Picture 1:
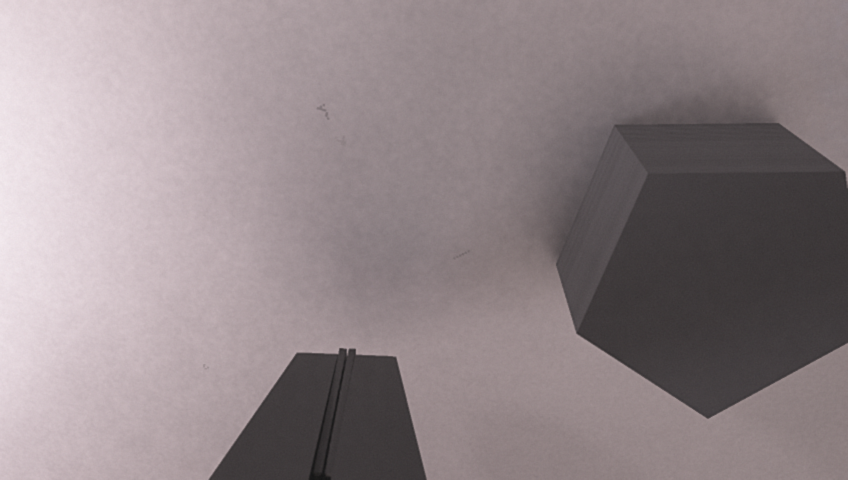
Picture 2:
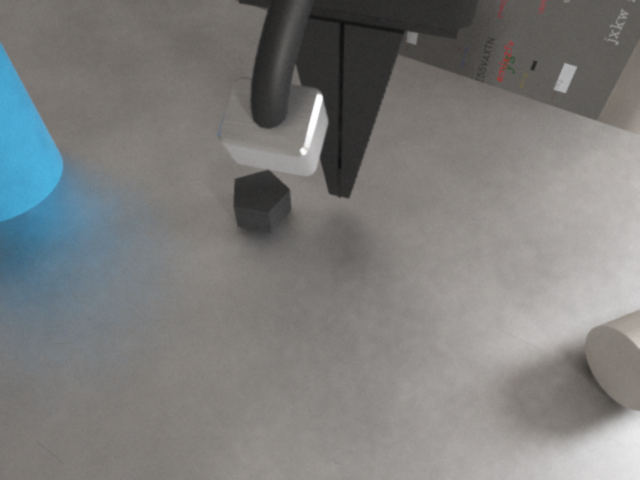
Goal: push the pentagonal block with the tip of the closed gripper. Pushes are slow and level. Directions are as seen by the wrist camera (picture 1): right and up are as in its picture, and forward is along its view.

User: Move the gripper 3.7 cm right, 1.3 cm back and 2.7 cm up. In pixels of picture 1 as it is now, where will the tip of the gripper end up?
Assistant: [646, 179]

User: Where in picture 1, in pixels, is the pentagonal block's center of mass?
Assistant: [703, 256]

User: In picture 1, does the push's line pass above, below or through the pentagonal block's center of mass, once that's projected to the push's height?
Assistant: Above it

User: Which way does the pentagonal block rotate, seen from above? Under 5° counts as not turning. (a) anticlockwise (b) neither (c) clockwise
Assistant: c
